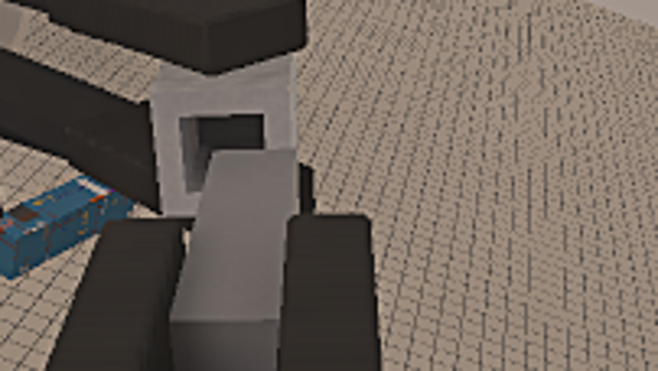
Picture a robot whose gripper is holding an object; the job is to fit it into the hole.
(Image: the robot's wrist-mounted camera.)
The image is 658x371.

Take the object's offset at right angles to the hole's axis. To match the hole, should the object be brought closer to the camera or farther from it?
Farther
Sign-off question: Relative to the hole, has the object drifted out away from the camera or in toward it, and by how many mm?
In toward the camera, 2 mm
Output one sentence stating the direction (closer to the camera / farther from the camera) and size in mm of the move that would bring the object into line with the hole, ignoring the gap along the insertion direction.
Move it 2 mm farther from the camera.
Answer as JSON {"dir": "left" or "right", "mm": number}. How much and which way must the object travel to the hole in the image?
{"dir": "left", "mm": 4}
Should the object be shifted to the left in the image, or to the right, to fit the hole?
It should be shifted to the left.
